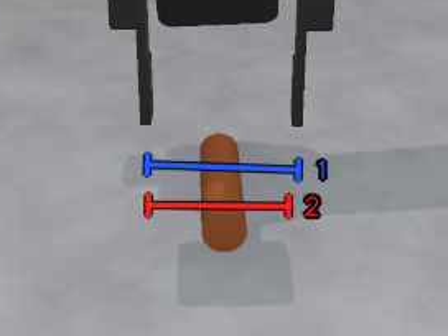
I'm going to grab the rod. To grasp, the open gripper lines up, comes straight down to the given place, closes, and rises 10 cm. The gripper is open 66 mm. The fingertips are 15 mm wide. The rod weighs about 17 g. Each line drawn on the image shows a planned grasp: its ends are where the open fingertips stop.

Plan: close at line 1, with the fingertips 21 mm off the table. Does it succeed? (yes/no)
no
